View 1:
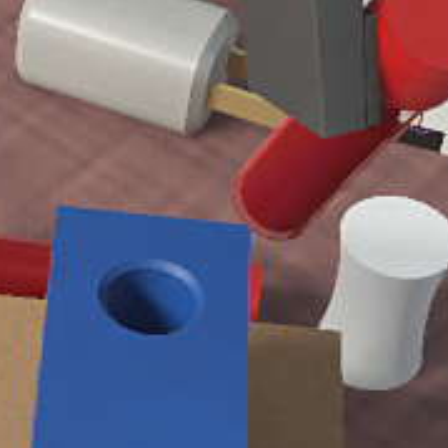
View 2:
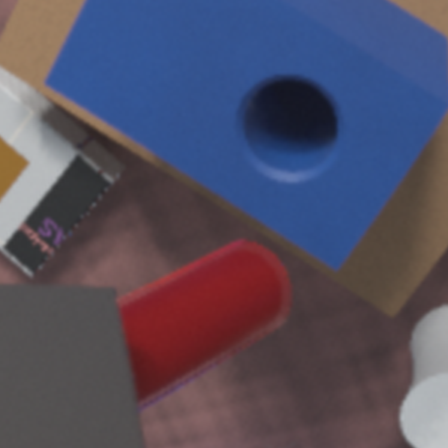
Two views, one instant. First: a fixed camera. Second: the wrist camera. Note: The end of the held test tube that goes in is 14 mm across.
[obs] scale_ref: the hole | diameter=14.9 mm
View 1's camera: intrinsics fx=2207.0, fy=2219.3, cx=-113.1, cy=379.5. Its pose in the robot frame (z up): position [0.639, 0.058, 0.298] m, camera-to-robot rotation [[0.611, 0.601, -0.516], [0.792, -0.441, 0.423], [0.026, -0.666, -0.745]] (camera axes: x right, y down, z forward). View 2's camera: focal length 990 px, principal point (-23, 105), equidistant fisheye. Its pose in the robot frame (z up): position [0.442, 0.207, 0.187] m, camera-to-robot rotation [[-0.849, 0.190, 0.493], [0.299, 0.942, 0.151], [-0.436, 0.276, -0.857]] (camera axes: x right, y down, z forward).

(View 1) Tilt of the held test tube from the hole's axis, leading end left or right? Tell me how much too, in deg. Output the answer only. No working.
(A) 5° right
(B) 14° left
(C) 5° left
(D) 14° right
B
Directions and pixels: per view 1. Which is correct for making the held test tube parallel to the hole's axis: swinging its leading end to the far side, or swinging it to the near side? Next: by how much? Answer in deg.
Near side, 21°
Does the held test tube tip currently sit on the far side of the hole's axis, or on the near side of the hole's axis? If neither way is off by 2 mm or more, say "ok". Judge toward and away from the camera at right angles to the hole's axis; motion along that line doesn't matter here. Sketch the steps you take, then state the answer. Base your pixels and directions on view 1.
View 1: leading end at (273, 200), hole at (151, 296)
View 2: leading end at (255, 284), hole at (289, 128)
Let g be the gap along the axis, d the offset away from view 1's camera, and s the offset to the right in view 1
s ≈ 16.1 mm
In view 1 it looks 17.7 mm out along the axis: 0.7 g + 0.71 d - 0.02 s = 17.7
In view 2 it looks 6.1 mm across the axis (right is positive): 0.98 d - 0.2 s = 6.1
Solving: g = 16.1 mm, d = 9.5 mm
Final answer: Far side
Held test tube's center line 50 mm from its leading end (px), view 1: (399, 61)
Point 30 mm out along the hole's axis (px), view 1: (174, 157)
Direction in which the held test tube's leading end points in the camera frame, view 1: [-0.18, 0.30, 0.94]
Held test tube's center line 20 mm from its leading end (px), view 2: (164, 335)
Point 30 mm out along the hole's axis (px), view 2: (252, 200)
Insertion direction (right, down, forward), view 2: [0.44, -0.28, 0.86]
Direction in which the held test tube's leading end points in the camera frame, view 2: [0.78, -0.21, 0.59]
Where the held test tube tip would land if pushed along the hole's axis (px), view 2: (275, 240)
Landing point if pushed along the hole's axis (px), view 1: (257, 273)
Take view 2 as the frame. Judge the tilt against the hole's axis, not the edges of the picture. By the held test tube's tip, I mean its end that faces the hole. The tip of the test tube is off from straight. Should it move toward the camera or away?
away
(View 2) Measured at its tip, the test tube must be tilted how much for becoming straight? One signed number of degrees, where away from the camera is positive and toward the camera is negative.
+9°
